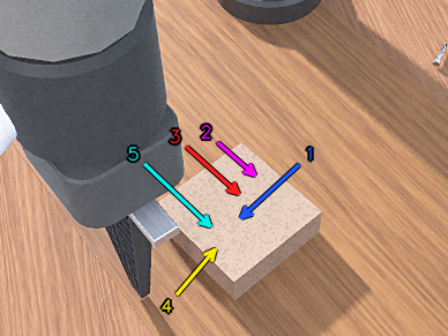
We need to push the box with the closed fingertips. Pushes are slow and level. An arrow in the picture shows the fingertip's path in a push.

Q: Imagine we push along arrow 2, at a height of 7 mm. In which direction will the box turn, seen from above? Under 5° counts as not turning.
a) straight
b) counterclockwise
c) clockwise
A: c
